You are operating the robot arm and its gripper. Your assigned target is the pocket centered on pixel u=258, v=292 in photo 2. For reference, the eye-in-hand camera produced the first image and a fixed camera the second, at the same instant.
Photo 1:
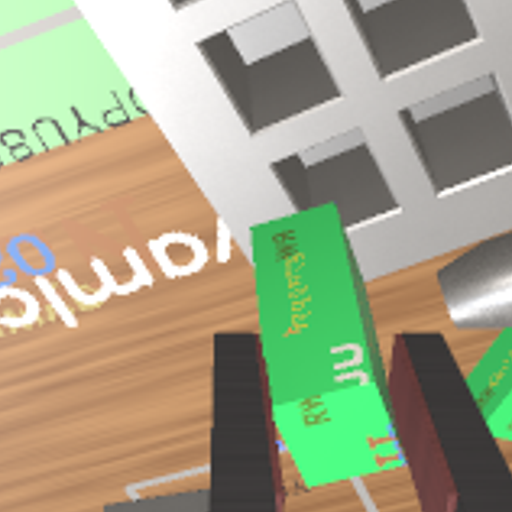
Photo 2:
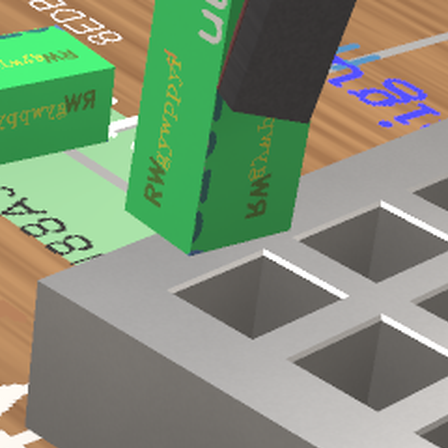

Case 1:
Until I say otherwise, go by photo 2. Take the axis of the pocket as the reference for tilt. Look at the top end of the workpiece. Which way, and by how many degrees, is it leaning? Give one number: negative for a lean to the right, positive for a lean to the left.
-1.9°
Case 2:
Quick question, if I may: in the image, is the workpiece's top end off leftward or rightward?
It is off 1.9° rightward.
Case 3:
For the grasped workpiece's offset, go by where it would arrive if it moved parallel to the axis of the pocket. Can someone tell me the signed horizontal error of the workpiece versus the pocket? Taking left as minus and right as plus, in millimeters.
-9.3 mm
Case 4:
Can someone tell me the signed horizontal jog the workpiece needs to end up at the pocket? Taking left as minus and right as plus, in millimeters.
+9.3 mm
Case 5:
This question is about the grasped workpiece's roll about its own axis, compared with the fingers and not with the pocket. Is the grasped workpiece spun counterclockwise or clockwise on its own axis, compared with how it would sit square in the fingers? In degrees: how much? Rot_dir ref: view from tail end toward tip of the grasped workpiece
counterclockwise, 21.1°
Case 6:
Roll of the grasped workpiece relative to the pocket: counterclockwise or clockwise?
clockwise
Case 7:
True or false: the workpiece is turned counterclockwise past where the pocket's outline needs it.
False
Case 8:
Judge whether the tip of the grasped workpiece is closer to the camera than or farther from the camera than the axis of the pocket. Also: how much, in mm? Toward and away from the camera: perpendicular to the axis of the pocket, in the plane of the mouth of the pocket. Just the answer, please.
farther, 2.6 mm
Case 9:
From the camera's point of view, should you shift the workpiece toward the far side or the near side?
The near side
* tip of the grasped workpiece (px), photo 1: (308, 254)
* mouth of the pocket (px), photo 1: (337, 188)
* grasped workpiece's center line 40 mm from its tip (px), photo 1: (338, 428)
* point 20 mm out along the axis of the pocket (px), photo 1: (353, 261)
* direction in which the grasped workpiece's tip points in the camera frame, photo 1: [0.00, -0.59, 0.81]
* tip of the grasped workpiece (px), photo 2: (207, 220)
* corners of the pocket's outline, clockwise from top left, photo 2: (172, 290), (264, 251), (343, 295), (252, 336)
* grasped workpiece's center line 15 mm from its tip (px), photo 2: (222, 132)
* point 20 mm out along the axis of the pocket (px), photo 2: (275, 178)
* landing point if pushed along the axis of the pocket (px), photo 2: (200, 276)
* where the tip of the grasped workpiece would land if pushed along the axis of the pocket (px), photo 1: (302, 218)
